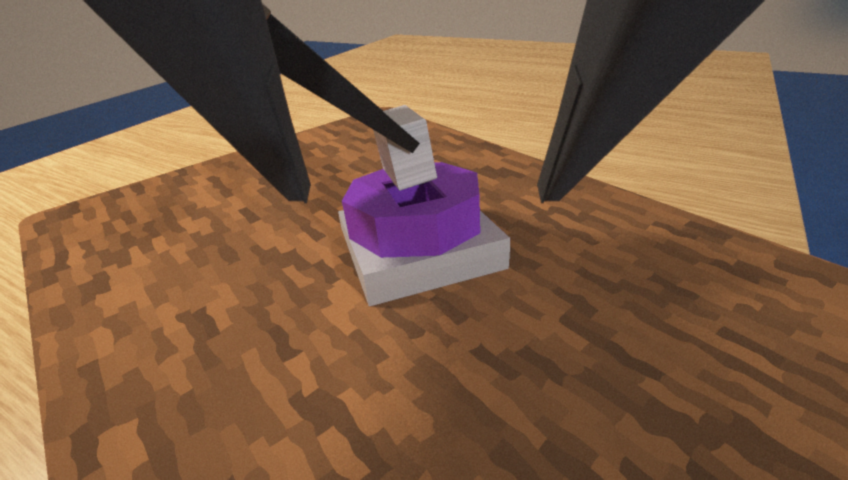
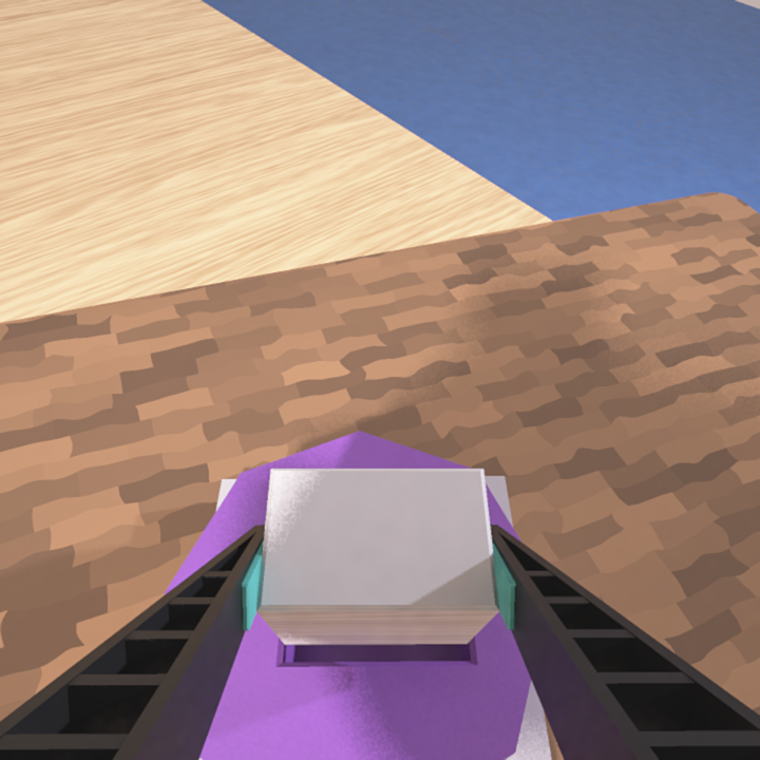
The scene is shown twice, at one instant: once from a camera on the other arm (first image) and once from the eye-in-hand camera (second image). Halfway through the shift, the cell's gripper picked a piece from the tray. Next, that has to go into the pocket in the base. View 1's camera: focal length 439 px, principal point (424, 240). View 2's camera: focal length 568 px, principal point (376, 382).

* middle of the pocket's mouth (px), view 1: (412, 189)
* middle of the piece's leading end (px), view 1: (409, 174)
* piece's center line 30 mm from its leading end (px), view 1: (398, 129)
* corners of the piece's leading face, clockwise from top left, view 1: (384, 169), (416, 159), (435, 178), (400, 190)
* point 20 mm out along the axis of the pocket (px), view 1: (409, 160)
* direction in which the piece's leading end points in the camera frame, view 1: [0.19, 0.82, 0.54]
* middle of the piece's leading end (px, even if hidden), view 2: (375, 585)
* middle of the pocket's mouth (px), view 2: (376, 596)
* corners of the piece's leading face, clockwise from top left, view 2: (297, 535), (454, 535), (462, 640), (289, 640)
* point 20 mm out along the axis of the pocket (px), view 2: (374, 564)
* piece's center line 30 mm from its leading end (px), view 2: (377, 547)
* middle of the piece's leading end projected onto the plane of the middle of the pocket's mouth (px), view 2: (376, 601)
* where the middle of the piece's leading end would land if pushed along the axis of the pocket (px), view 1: (410, 189)
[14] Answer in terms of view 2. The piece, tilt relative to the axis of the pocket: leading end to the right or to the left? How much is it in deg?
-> left, 1 deg
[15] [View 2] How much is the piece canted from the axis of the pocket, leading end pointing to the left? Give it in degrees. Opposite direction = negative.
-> 1
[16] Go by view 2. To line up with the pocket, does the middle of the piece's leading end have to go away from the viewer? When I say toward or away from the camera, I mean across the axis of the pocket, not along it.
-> yes
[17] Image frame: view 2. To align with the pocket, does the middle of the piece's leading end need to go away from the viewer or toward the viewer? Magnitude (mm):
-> away, 1.3 mm
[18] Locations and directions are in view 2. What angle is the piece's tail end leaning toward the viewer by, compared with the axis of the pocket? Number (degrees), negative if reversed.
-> 7
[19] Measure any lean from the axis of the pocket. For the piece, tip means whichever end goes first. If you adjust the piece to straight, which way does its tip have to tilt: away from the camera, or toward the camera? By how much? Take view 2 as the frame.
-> Toward the camera, 7 degrees
